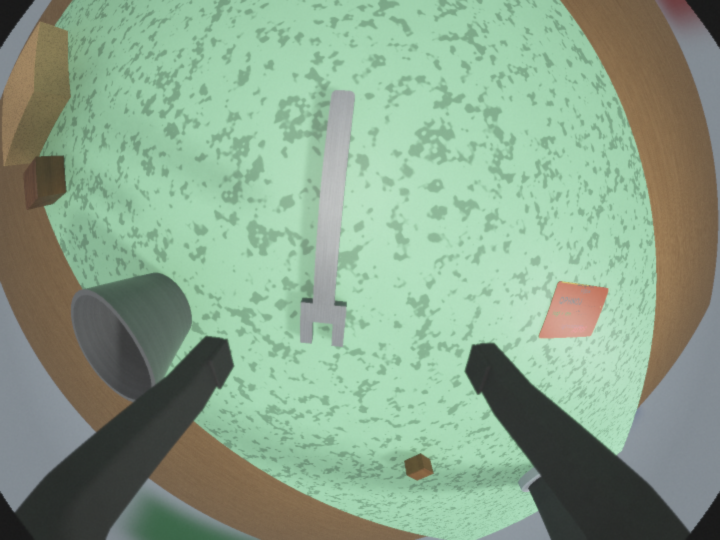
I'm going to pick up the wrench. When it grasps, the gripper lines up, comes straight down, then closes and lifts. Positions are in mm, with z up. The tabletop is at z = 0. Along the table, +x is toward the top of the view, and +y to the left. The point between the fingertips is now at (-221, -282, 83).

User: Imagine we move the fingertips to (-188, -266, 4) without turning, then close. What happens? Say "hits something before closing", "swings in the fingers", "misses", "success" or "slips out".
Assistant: success

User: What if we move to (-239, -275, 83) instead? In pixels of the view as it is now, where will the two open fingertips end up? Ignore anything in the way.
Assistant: (228, 386) and (443, 394)

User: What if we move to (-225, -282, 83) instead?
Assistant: (233, 360) and (465, 365)
